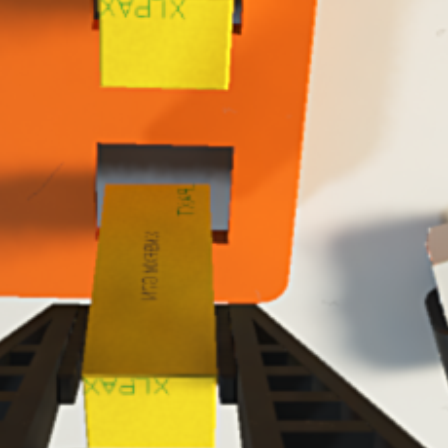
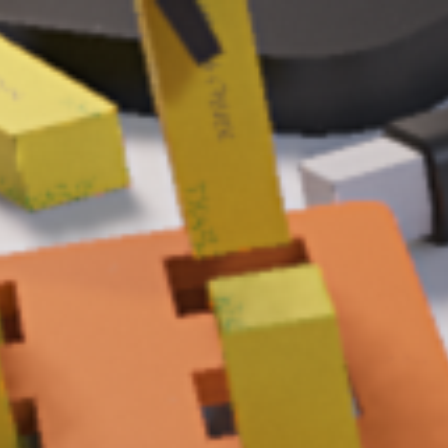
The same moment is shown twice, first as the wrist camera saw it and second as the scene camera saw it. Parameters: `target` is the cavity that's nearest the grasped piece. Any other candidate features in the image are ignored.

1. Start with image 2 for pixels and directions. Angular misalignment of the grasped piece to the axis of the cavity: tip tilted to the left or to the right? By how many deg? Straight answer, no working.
0°

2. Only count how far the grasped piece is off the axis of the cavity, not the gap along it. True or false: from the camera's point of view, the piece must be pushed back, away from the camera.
True
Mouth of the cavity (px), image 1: (163, 194)
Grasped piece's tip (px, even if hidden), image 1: (158, 216)
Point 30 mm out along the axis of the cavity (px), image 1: (160, 286)
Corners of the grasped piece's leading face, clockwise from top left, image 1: (107, 185), (207, 185), (206, 247), (110, 247)
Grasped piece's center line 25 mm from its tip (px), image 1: (154, 296)
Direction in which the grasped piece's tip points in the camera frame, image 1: [0.00, -0.58, 0.81]
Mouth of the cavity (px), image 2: (241, 276)
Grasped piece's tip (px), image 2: (235, 230)
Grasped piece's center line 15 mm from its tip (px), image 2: (215, 130)
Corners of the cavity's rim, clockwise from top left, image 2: (161, 257), (302, 236), (323, 295), (176, 318)
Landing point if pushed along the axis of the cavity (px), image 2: (245, 277)
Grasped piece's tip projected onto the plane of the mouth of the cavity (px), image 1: (158, 197)
